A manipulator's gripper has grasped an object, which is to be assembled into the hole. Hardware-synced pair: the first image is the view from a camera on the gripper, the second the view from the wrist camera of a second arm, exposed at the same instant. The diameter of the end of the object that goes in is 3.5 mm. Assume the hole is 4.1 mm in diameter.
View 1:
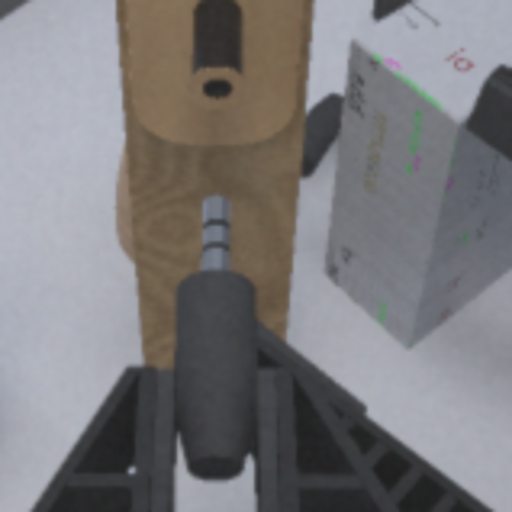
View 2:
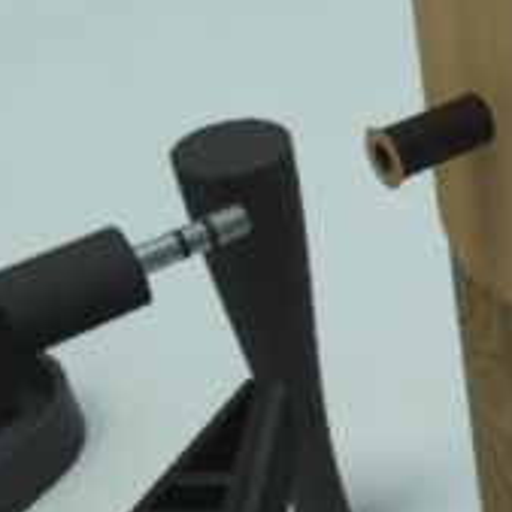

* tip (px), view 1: (216, 201)
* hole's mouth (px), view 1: (217, 88)
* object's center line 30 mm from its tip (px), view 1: (215, 409)
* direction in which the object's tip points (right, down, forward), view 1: [0.00, -0.82, 0.57]
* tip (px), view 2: (244, 217)
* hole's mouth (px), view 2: (383, 158)
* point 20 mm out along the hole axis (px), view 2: (239, 218)
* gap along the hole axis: 19.4 mm
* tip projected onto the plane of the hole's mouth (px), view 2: (383, 158)
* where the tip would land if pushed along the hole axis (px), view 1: (217, 89)

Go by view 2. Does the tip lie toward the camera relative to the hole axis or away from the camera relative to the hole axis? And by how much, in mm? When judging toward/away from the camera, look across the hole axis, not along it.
0.0 mm

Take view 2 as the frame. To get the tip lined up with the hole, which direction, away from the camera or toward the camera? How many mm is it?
0.0 mm

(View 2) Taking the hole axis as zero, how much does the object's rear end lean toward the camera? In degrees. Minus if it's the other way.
0
